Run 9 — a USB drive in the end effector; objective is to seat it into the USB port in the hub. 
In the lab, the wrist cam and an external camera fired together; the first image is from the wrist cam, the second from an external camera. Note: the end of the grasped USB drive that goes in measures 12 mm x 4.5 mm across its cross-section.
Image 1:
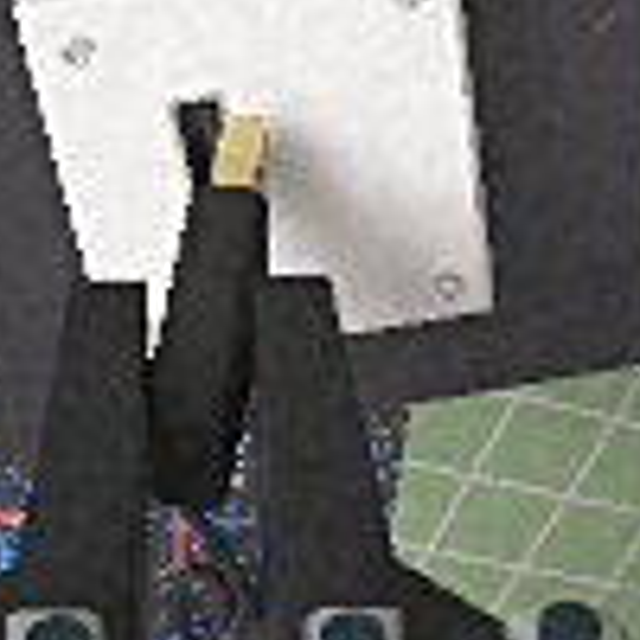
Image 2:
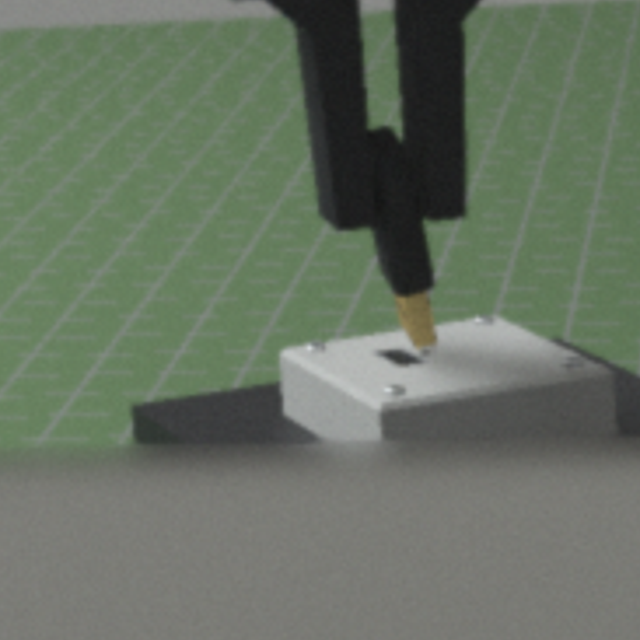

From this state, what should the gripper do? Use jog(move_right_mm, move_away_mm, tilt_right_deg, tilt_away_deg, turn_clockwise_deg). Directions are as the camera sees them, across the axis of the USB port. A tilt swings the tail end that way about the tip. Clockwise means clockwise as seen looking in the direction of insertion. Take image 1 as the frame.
jog(-4.4, 1.3, 10, -12, -10)
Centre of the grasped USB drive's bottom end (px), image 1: [246, 155]
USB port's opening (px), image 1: [205, 149]
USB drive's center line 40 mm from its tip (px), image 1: [187, 459]
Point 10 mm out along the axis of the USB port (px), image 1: [207, 198]
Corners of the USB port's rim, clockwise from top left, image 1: [173, 105], [217, 97], [237, 192], [194, 199]
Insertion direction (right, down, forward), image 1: [-0.04, -0.53, 0.84]
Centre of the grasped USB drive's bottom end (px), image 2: [419, 333]
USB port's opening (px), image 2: [399, 357]
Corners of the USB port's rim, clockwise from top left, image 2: [375, 352], [398, 348], [424, 362], [401, 366]
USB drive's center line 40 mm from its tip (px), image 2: [381, 146]
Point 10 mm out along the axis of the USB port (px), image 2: [396, 306]
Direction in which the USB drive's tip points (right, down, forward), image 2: [0.22, 0.91, 0.35]
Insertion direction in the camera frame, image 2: [0.08, 0.99, 0.13]
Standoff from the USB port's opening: 4 mm
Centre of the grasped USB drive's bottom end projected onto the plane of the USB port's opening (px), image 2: [420, 353]
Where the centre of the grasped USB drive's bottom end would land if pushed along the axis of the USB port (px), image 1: [245, 137]
